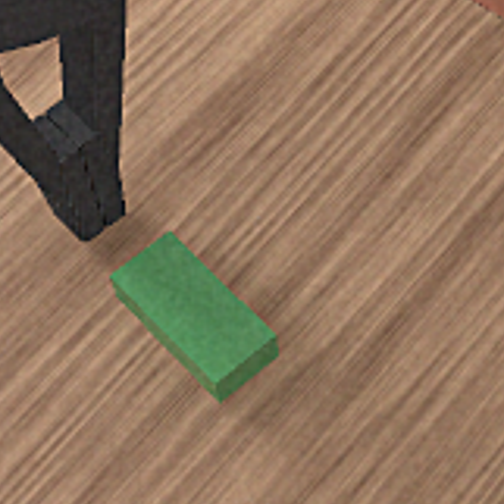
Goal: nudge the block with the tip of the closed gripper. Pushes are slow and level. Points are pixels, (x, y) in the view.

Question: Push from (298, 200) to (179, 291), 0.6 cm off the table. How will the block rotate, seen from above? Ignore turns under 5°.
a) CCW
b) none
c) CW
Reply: a

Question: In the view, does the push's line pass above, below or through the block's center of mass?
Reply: Above it

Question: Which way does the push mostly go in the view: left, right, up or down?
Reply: left
